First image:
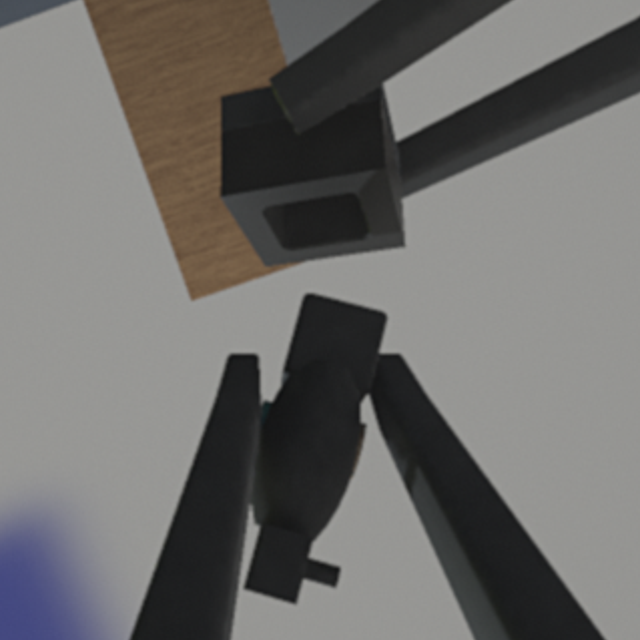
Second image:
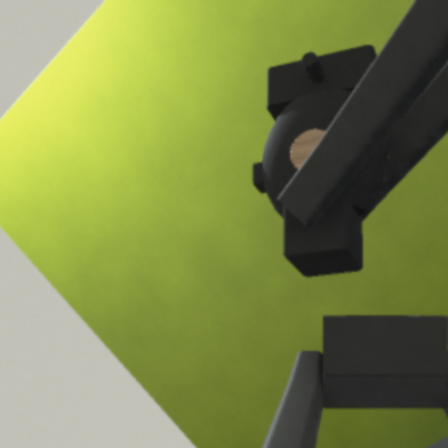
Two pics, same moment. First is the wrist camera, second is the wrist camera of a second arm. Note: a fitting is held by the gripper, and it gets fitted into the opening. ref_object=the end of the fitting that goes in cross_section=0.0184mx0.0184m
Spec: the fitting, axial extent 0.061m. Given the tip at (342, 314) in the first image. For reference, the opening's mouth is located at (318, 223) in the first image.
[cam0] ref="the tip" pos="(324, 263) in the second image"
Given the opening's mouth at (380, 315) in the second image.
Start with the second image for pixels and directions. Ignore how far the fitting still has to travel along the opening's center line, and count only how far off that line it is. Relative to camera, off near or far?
Near

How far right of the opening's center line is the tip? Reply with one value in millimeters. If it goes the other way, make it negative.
-16

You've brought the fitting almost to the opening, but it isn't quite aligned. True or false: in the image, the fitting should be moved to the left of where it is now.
False

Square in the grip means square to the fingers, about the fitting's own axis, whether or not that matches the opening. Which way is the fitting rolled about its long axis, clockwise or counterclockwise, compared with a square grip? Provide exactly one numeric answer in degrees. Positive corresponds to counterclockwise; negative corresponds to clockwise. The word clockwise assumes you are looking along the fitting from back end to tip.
1

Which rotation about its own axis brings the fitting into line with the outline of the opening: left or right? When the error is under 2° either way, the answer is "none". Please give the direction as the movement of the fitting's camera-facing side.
Right

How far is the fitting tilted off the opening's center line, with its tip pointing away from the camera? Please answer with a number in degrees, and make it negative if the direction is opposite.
-17

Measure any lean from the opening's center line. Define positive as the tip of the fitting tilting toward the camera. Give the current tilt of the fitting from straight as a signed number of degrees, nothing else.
17

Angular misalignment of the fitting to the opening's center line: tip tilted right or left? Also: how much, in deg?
Right, 1°

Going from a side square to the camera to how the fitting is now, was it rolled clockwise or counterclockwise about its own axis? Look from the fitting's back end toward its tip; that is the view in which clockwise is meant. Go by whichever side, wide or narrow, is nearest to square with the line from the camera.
Clockwise
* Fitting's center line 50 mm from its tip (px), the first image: (283, 537)
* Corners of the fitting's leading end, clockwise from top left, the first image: (306, 291), (388, 312), (375, 335), (301, 316)
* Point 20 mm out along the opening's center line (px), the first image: (321, 312)
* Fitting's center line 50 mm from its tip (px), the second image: (323, 102)
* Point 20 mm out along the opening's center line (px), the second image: (380, 243)
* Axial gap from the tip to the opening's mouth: 14 mm
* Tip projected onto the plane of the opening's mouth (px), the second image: (324, 315)
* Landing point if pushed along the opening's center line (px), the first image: (339, 255)
